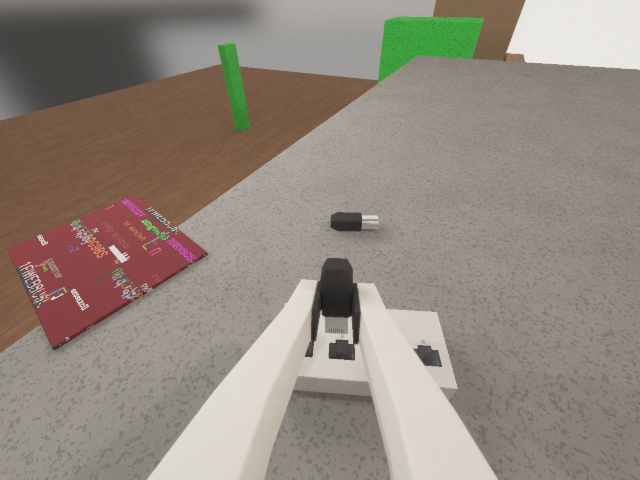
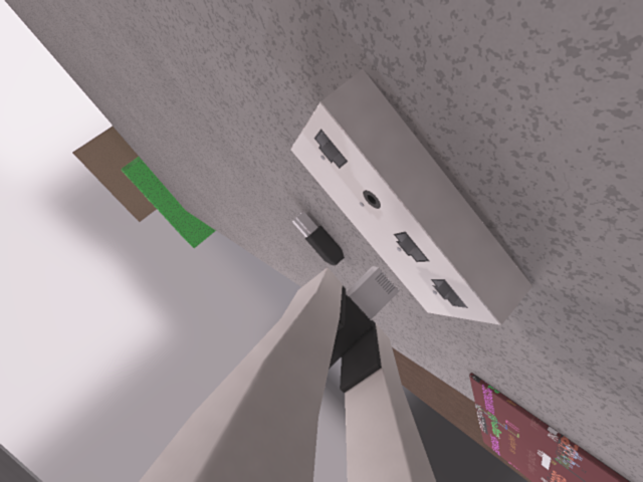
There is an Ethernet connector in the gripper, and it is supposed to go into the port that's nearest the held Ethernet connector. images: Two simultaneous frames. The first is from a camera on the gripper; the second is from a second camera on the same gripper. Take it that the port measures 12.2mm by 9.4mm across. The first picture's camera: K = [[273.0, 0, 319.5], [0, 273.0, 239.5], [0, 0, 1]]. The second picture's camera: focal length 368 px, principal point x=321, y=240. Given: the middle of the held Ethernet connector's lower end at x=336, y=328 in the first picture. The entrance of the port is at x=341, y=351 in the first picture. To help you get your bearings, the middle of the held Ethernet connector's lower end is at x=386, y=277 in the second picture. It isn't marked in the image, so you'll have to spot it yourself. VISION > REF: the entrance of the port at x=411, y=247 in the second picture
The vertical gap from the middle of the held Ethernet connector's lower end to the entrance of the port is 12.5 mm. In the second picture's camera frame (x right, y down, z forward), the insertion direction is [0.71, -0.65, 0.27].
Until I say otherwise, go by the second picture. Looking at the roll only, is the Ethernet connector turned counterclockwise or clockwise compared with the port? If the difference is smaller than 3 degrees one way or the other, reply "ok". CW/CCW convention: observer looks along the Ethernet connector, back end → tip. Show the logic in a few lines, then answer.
Across its tip, its midline runs from x=376, y=266 to x=396, y=289
Matched to the port, that would run from x=375, y=266 to x=396, y=289
So it's rolled about 0°
Answer: ok

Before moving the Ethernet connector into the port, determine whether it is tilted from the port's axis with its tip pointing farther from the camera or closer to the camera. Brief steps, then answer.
If it were straight, the Ethernet connector would be seen about 71° from end-on
It's seen about 80° from end-on
Its back end leans 80 - 71 = 9° farther from the camera, so its tip points closer to the camera
Answer: Closer

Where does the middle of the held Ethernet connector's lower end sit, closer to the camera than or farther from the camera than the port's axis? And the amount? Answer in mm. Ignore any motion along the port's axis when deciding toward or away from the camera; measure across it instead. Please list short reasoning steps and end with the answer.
The second picture: tip at x=386, y=277, port at x=411, y=247
The first picture: tip at x=336, y=328, port at x=341, y=351
Let g be the gap along the axis, d the offset away from the second picture's camera, and s the offset to the right in the second picture
s ≈ 1.2 mm
In the second picture it looks 14.2 mm out along the axis: 0.91 g + 0.42 d = 14.2
In the first picture it looks 10.7 mm out along the axis: 0.44 g + 0.83 d - 0.34 s = 10.7
Solving: g = 12.5 mm, d = 6.8 mm
Answer: Farther, 6.8 mm
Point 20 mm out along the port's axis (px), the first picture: x=343, y=332
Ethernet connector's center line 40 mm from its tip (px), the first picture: x=336, y=268
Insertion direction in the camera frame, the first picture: [0.01, 0.74, 0.67]
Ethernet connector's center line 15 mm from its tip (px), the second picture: x=357, y=306
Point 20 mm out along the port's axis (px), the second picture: x=373, y=285
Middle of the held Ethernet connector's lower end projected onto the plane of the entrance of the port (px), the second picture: x=408, y=255
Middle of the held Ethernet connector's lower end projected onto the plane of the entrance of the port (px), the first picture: x=335, y=340

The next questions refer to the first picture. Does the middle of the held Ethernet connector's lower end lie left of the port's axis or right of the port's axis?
Left

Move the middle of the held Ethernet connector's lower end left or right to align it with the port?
Right
